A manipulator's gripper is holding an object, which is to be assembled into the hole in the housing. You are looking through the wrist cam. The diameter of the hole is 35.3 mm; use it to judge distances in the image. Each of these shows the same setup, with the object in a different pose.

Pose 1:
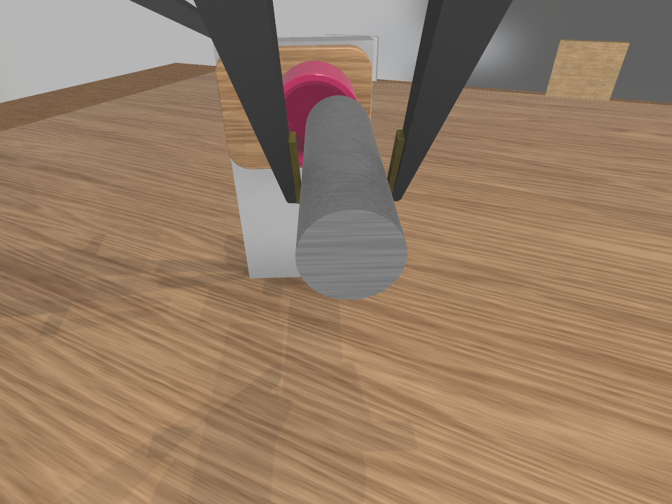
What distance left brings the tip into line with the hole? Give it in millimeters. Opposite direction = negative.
10.8
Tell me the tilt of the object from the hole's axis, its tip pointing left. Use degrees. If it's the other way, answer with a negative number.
0
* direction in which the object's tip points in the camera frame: [-0.02, -0.60, 0.80]

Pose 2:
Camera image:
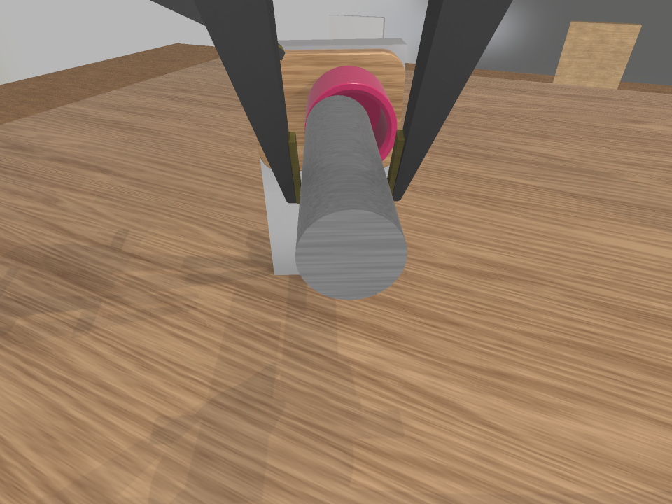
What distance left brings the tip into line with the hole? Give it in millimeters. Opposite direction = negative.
-6.0
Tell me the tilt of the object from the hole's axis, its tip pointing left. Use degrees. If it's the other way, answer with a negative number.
0
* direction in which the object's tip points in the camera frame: [-0.02, -0.60, 0.80]

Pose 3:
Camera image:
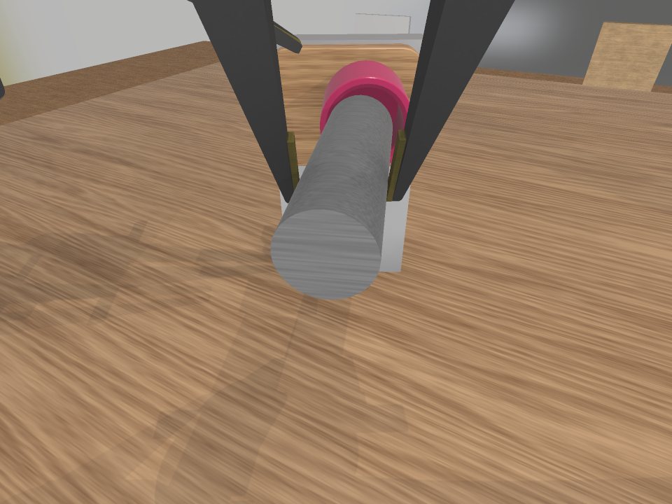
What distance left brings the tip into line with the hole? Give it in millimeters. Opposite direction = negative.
-3.2
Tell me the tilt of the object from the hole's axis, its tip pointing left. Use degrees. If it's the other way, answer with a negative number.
-7
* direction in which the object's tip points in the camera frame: [0.15, -0.60, 0.79]

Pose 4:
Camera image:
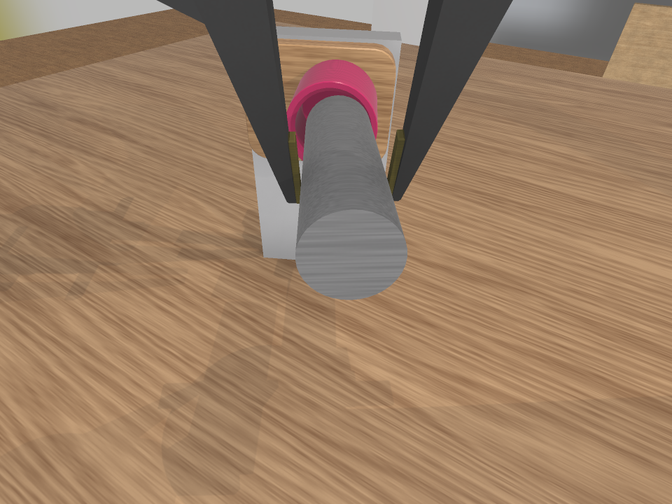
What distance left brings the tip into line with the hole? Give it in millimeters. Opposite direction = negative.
3.3
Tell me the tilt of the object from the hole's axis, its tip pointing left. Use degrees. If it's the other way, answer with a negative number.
5
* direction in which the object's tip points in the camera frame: [-0.02, -0.60, 0.80]

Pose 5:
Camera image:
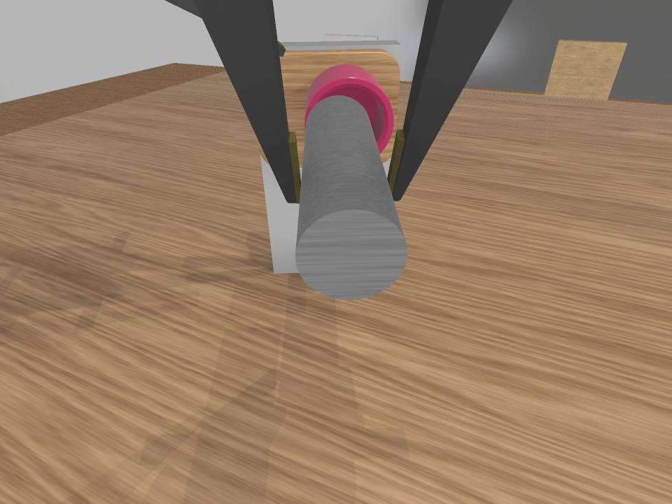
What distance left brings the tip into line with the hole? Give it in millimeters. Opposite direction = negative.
-5.7
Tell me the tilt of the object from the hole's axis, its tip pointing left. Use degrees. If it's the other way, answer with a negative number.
-1
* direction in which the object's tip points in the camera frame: [-0.02, -0.60, 0.80]

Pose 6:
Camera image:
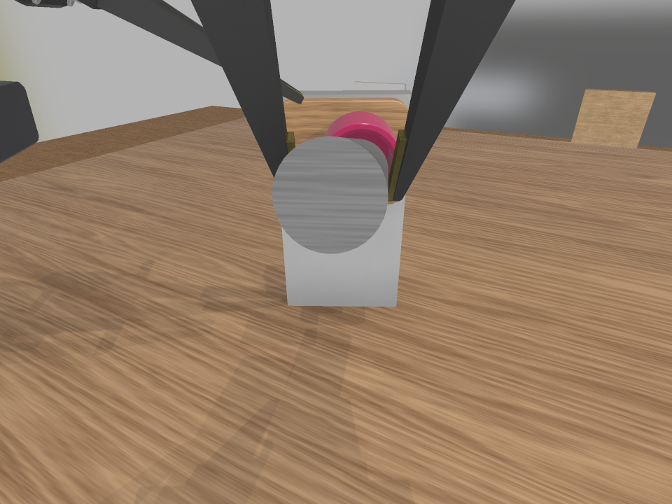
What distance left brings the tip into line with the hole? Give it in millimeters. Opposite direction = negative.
-1.9
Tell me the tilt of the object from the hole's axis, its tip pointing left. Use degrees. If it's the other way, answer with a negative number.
-4
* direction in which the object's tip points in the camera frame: [0.13, -0.27, 0.95]

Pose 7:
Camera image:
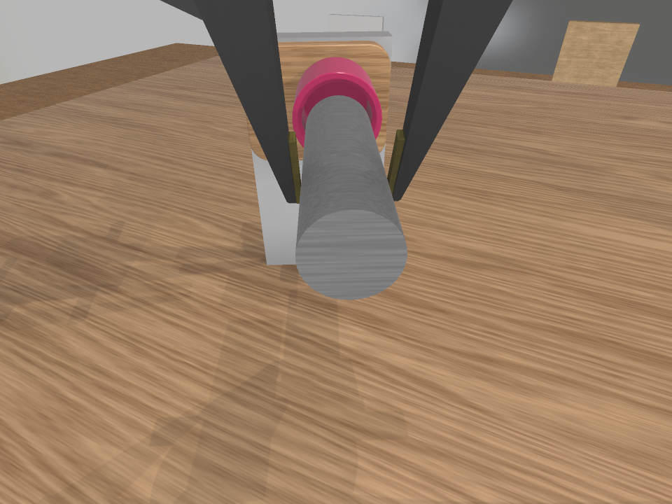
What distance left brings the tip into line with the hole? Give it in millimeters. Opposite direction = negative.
0.0
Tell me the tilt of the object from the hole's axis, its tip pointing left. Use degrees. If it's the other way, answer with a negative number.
0
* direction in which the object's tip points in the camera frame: [-0.02, -0.60, 0.80]

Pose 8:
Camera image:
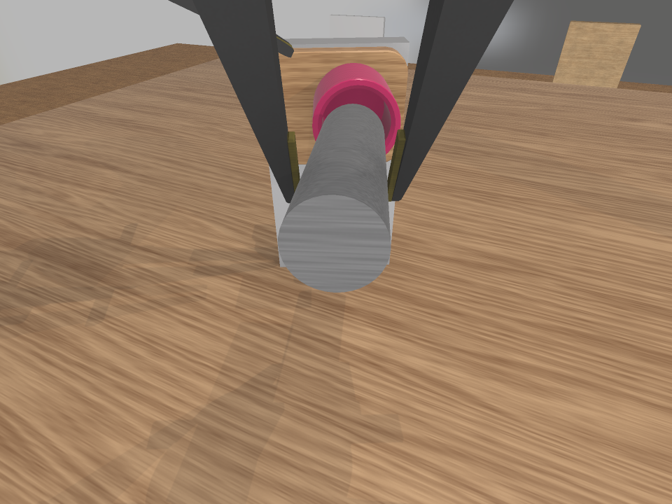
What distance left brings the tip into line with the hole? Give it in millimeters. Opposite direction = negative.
-3.0
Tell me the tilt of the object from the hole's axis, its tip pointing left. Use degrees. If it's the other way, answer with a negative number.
-6
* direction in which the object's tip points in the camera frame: [0.09, -0.54, 0.84]
